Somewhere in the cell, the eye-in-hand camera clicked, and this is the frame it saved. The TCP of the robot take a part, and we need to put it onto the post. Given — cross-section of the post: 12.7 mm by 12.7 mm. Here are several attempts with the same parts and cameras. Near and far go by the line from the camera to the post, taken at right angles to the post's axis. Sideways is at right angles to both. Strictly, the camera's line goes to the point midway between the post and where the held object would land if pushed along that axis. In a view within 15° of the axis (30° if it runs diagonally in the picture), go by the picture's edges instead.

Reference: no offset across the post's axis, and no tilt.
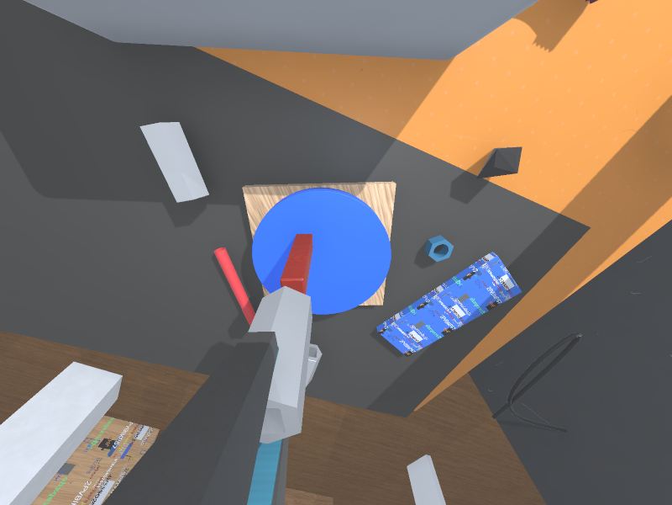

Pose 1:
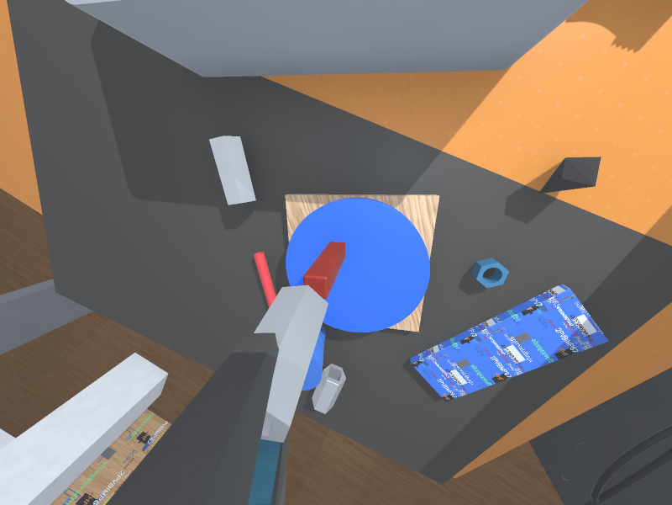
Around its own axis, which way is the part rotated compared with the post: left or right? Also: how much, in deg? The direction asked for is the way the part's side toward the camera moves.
right, 18°
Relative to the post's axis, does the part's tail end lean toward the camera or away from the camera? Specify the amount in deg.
away, 10°
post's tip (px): [314, 287]

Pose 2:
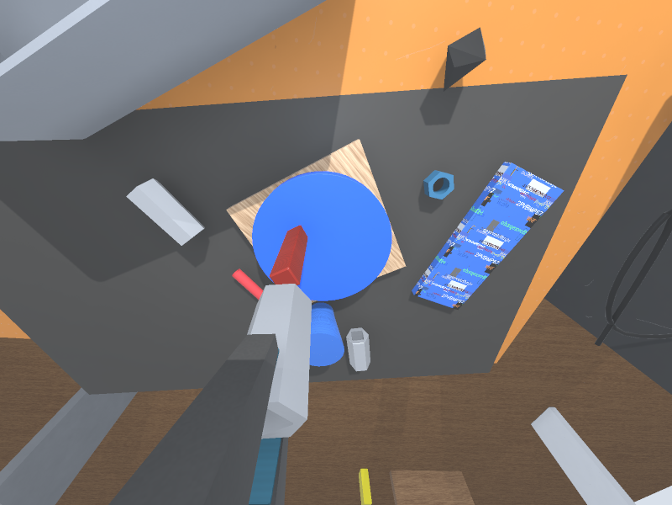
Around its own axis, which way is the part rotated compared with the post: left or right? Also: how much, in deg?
left, 7°
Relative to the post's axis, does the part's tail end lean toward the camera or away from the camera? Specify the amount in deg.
away, 3°
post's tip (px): [284, 280]

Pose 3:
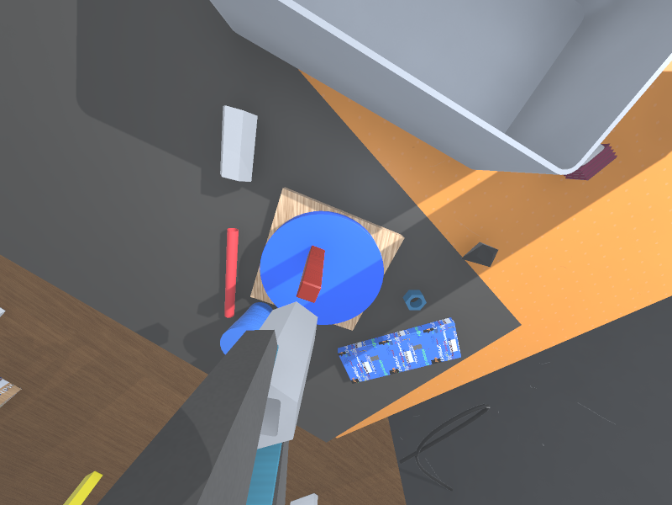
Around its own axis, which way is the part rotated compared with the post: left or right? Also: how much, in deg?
left, 14°
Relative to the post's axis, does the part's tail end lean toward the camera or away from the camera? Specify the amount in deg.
toward, 10°
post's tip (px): [308, 292]

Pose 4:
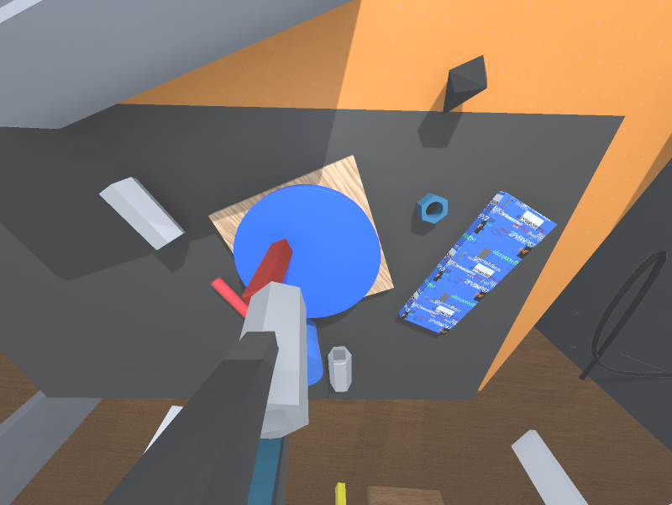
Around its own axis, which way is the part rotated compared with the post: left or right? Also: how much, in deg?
right, 12°
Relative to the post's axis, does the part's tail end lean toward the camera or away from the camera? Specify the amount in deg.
away, 3°
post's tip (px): [257, 302]
